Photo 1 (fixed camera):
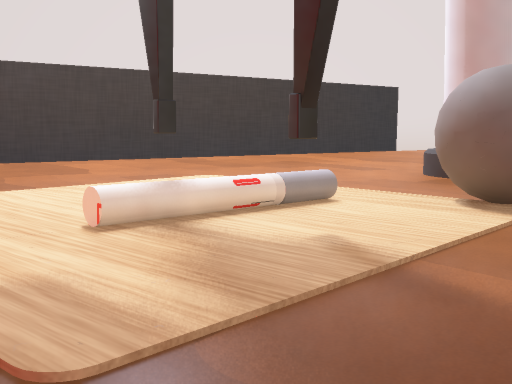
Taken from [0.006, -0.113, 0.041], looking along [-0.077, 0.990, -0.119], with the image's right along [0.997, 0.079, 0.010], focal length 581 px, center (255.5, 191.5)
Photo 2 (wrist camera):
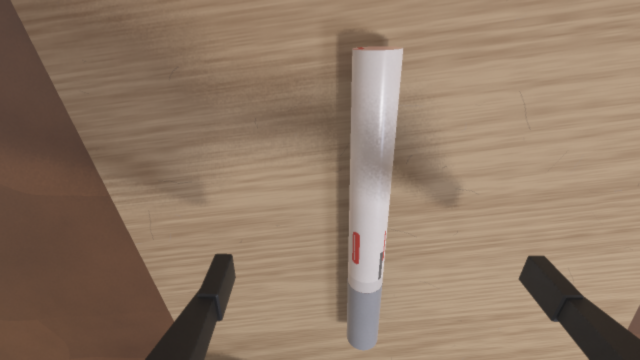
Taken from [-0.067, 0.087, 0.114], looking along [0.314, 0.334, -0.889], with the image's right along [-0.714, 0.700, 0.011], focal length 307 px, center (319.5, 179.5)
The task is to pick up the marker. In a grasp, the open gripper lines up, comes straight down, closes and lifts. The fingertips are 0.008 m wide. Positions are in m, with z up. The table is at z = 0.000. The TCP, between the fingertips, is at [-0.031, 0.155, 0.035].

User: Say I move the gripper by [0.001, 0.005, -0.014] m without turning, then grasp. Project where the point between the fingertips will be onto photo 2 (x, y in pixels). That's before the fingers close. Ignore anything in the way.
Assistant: [379, 248]

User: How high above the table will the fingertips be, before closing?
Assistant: 0.021 m

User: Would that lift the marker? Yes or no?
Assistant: No

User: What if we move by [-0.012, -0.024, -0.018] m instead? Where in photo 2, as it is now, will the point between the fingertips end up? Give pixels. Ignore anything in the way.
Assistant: [351, 175]

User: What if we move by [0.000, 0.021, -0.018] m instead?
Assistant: [403, 263]
